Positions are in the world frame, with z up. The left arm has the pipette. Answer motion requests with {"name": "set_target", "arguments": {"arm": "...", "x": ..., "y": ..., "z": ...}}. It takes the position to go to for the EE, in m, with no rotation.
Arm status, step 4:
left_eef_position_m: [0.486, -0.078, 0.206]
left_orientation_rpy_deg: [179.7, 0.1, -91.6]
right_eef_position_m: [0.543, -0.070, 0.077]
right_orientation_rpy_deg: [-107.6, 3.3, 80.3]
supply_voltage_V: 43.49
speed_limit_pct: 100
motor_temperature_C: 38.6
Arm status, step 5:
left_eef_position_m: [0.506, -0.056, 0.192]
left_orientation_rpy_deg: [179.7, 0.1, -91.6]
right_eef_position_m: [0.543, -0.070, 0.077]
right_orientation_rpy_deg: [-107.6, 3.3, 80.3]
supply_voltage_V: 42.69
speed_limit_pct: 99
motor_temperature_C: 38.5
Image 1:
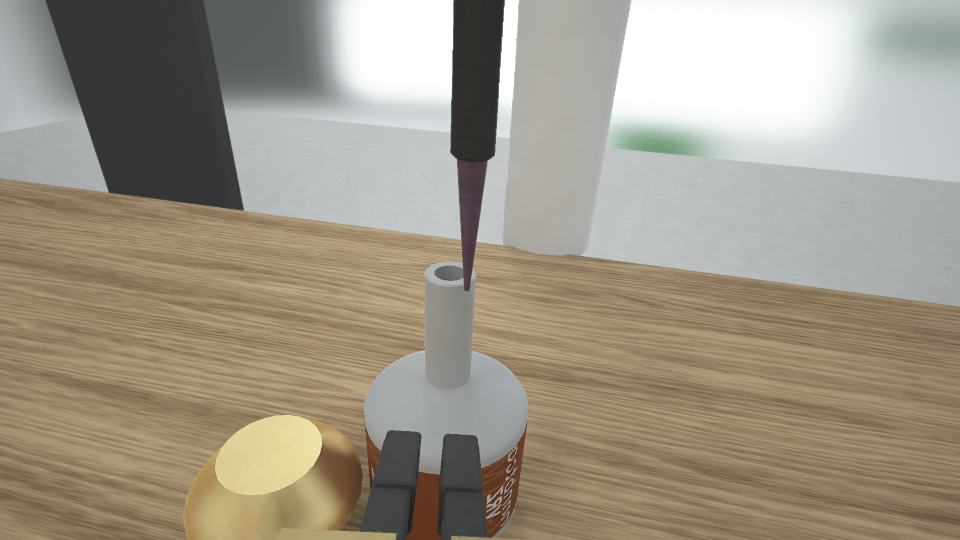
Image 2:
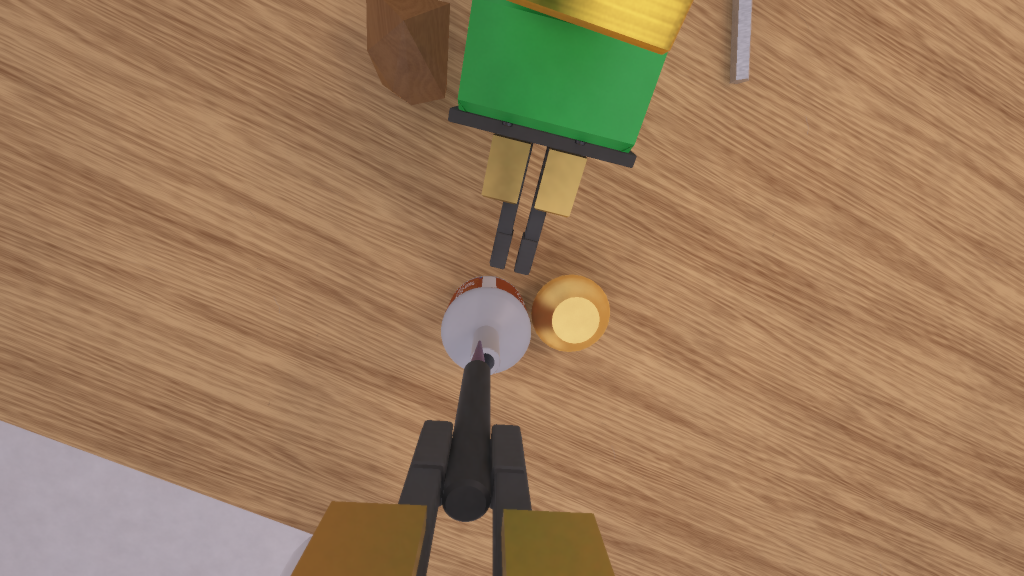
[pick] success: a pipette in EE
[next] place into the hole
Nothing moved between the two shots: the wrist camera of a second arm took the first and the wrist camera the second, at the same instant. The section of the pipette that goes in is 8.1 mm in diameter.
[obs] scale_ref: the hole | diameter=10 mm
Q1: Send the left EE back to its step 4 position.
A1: {"name": "set_target", "arguments": {"arm": "left", "x": 0.486, "y": -0.078, "z": 0.206}}
